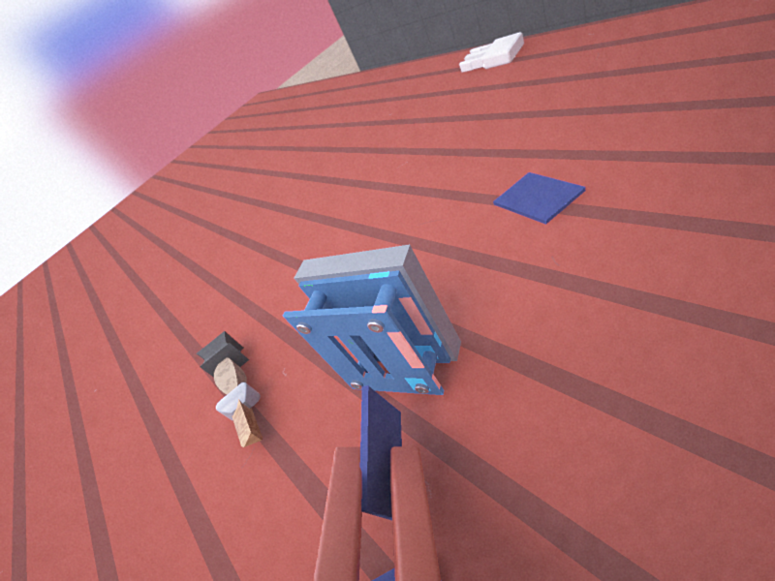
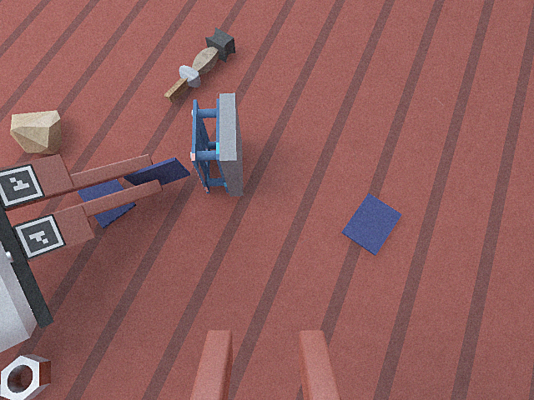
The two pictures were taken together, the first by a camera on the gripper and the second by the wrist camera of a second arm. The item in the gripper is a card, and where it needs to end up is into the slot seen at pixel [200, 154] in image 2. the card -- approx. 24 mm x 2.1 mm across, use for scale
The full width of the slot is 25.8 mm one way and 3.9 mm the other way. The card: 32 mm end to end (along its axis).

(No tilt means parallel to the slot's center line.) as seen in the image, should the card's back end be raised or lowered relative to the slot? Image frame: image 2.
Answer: it should be raised.
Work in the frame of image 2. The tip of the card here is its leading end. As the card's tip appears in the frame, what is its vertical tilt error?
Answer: Tip tilted up
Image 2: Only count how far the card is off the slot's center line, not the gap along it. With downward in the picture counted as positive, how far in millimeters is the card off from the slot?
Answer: +6.6 mm
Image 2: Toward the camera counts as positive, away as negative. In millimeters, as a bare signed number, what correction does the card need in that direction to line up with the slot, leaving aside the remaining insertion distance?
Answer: 3.0
